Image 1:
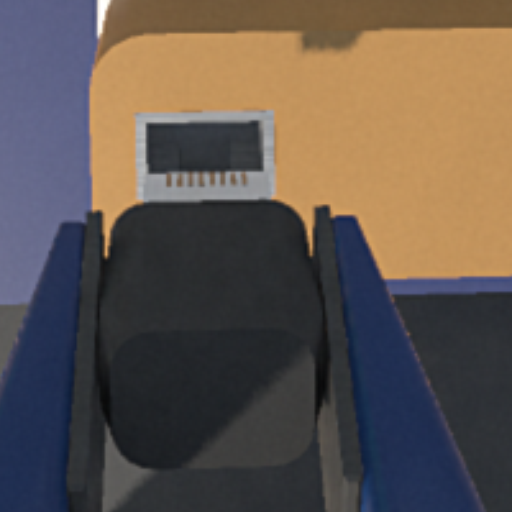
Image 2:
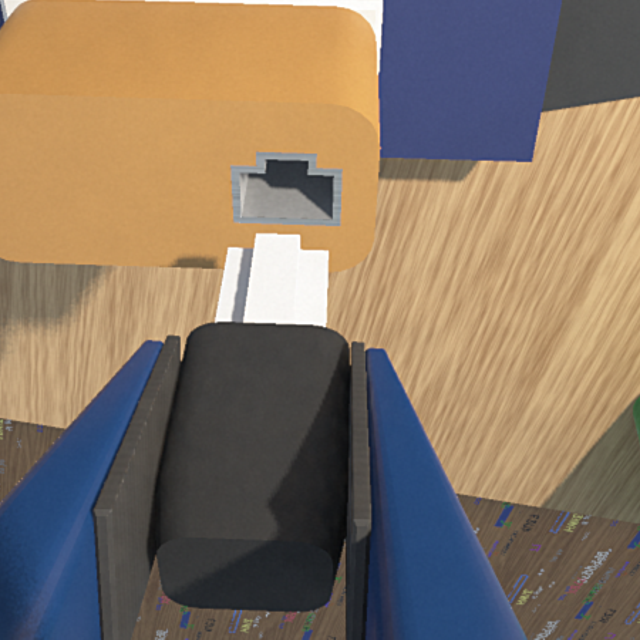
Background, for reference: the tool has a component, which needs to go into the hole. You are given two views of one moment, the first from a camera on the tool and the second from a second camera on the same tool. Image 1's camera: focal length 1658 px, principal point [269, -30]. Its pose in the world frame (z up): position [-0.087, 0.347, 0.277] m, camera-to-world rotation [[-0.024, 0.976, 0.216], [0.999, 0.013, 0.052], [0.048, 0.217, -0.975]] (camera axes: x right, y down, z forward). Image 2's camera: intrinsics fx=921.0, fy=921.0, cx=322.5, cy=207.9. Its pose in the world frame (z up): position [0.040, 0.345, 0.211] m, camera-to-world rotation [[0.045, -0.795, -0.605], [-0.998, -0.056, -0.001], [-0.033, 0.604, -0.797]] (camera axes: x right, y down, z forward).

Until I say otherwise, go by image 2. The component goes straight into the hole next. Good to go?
Yes. It's lined up and straight, so push it straight in.
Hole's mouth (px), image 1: [205, 154]
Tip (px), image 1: [206, 204]
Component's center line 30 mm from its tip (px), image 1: [211, 342]
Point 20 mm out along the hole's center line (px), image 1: [207, 225]
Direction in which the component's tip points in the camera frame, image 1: [-0.05, -0.22, 0.98]
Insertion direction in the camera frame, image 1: [-0.05, -0.22, 0.98]
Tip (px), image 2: [278, 269]
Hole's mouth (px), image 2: [286, 196]
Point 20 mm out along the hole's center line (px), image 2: [275, 300]
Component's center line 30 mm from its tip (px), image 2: [255, 482]
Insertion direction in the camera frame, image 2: [0.03, -0.60, 0.80]
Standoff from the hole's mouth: 14.5 mm
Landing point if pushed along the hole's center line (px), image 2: [286, 196]
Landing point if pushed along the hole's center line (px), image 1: [205, 154]

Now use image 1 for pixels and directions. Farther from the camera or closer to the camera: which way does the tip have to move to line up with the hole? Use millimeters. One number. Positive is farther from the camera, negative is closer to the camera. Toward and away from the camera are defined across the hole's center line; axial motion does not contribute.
0.0
